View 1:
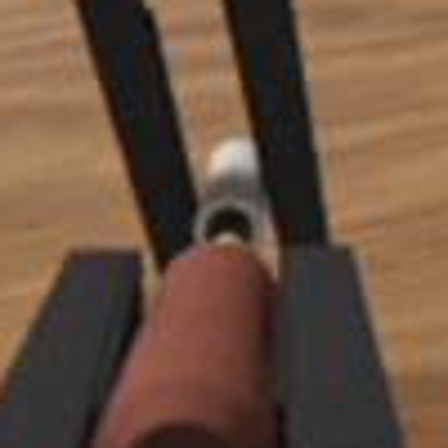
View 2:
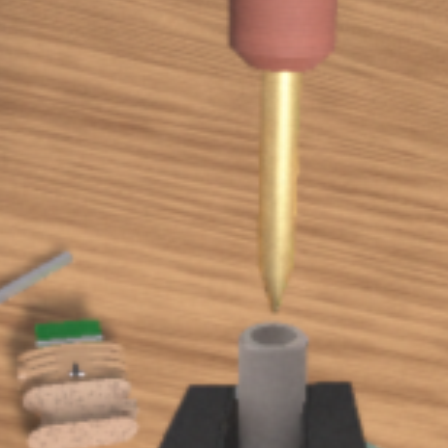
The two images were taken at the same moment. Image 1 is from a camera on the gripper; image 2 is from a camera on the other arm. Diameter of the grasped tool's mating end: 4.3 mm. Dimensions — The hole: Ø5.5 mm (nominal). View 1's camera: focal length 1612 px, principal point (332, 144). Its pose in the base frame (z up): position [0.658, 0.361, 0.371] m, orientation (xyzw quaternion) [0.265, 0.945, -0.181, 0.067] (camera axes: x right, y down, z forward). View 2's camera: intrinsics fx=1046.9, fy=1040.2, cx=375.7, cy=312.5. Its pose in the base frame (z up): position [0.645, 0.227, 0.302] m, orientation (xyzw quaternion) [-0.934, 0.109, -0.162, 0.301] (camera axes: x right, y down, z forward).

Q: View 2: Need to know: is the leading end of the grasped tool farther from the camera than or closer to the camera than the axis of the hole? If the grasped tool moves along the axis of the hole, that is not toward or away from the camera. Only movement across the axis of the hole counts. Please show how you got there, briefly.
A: Leading end at (274, 313), hole at (273, 335)
Gap along the axis ≈ 2.5 mm
Pushed straight in, it lands at (273, 331)
Its miss has a component of 4.0 px farther from the camera
Scale that way ≈ 3.6 px/mm
Offset = 4.0 / 3.6 = 1.1 mm
So: Farther
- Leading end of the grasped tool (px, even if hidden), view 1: (230, 244)
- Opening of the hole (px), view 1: (229, 231)
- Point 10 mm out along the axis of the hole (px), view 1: (226, 247)
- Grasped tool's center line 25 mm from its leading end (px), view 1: (221, 287)
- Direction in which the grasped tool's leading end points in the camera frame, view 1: [-0.03, -0.10, 0.99]
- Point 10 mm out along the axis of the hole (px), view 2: (275, 258)
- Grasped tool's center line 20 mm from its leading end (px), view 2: (278, 152)
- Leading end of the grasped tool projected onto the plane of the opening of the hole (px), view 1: (231, 240)
